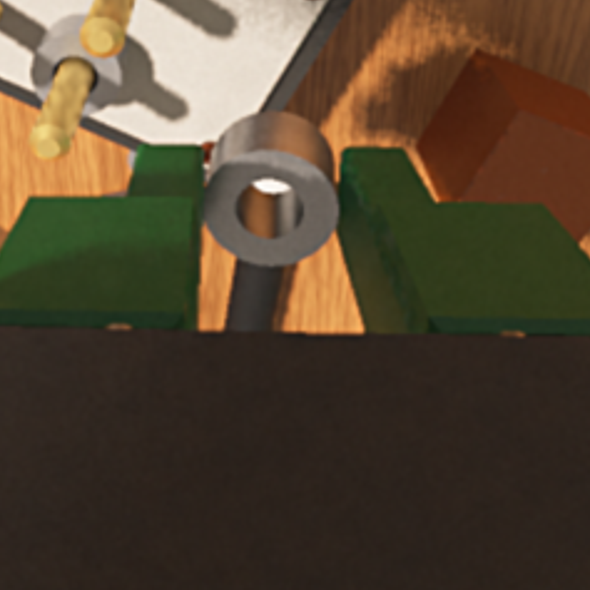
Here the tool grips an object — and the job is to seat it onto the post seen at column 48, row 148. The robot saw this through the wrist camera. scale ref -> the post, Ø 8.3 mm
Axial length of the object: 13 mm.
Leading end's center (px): (272,165)
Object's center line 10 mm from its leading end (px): (270,198)
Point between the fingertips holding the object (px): (269,186)
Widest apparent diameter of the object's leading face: 124 px
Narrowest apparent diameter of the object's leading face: 107 px
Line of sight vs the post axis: 34 deg
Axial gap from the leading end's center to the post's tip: 17.0 mm
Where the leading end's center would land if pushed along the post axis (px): (267,116)
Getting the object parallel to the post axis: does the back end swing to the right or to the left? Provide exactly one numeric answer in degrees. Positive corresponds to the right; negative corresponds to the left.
6
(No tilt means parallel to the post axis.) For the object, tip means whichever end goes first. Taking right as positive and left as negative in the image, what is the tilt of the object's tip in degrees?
6°
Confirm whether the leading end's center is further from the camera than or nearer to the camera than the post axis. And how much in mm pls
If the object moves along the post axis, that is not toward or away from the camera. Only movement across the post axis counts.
14.1 mm nearer
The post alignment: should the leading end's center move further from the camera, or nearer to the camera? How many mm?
14.1 mm further
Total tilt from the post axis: 6 deg
